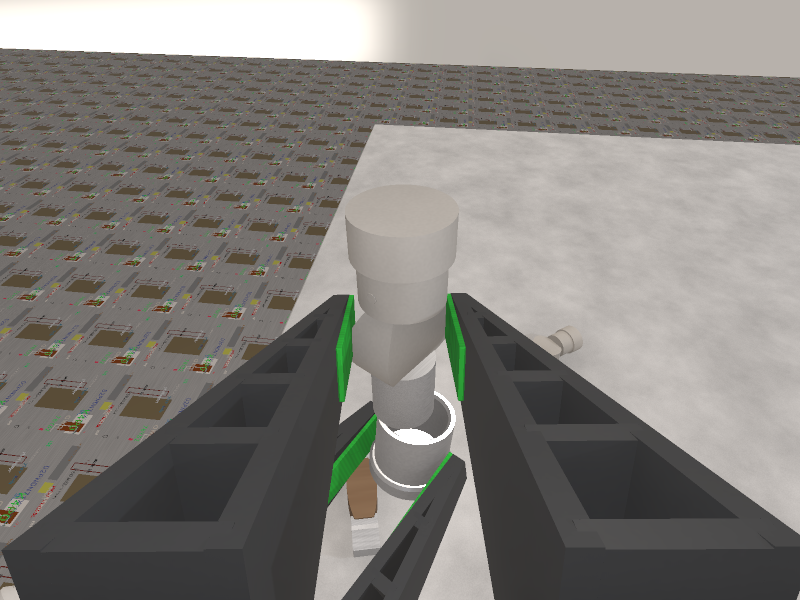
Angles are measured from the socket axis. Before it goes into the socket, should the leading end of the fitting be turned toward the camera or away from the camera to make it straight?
toward
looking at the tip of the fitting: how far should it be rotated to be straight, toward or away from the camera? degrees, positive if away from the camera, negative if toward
-3.8°
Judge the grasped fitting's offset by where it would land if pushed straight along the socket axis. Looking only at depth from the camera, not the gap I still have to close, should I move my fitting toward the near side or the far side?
Toward the near side.
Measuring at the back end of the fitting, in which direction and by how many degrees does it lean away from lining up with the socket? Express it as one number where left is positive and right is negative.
+4.5°
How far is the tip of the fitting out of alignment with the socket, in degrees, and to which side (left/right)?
4.5 degrees, right
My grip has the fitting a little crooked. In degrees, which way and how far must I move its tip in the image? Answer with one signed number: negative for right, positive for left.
4.5°
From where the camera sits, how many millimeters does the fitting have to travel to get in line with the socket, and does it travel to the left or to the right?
4.1 mm, to the right
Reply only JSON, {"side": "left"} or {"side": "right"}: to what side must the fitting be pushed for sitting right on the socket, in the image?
{"side": "right"}
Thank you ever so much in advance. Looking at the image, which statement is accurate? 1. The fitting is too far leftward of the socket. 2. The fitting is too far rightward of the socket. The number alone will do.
1
